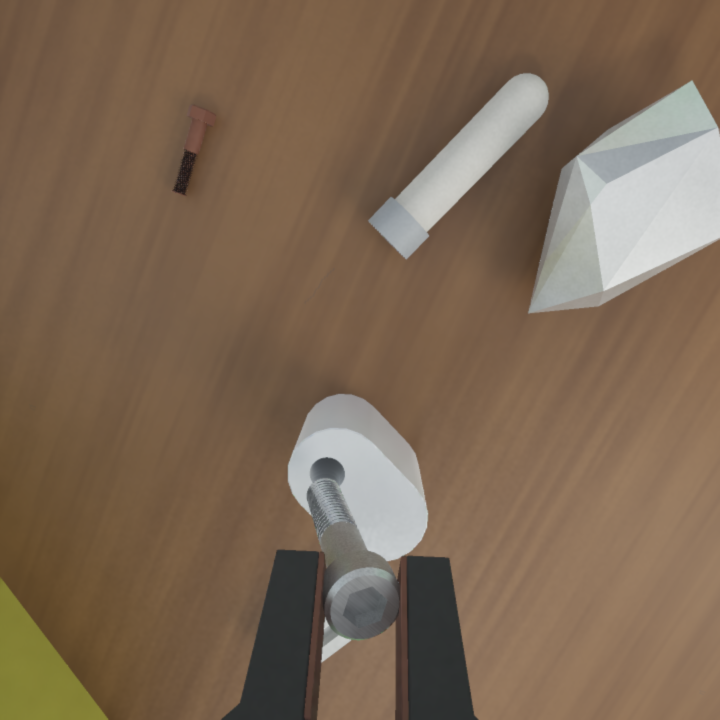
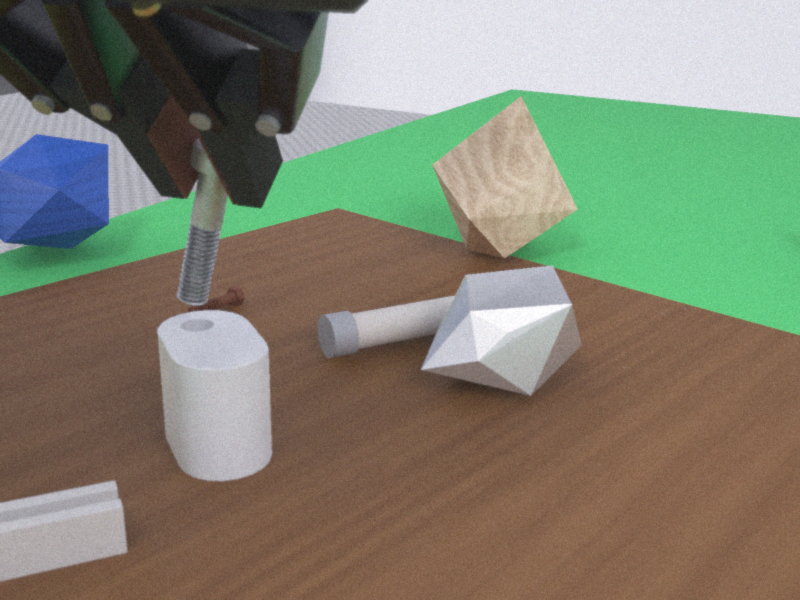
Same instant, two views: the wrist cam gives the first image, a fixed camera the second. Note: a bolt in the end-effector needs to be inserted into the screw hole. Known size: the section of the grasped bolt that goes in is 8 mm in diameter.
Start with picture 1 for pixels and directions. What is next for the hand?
Tilt the bolt's rear end 13.6 degrees left and 3.5 degrees away from the camera, pivoting on its tip. Move the bolt 1.4 mm toward the camera. Then push it straight in.
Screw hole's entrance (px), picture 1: (327, 473)
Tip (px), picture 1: (323, 493)
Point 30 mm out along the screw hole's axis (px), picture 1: (313, 540)
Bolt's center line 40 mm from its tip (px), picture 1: (363, 602)
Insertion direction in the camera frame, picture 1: [0.03, -0.21, 0.98]
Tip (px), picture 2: (192, 298)
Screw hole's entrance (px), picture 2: (197, 325)
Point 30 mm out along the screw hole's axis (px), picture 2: (190, 212)
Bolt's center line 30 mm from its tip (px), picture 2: (212, 189)
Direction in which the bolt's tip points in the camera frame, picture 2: [-0.26, 0.88, 0.40]
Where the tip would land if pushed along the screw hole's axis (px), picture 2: (193, 326)
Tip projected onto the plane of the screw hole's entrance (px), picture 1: (326, 479)
